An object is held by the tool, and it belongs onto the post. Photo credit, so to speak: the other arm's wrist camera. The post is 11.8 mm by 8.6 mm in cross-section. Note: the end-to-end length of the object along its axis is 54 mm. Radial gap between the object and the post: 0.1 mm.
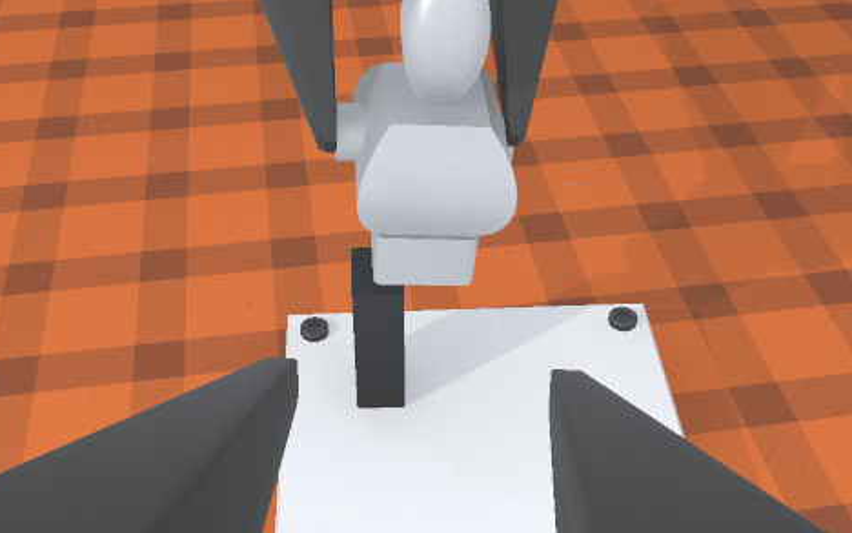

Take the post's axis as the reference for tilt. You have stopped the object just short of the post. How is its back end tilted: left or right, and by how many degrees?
Right, 5°
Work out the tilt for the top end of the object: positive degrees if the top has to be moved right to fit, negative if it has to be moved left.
-5°
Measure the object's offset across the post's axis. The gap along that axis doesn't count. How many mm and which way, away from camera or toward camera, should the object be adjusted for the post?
4.1 mm toward the camera.
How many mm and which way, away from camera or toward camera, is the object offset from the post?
4.1 mm away from the camera.
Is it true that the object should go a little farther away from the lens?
No
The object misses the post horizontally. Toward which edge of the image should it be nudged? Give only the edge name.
left
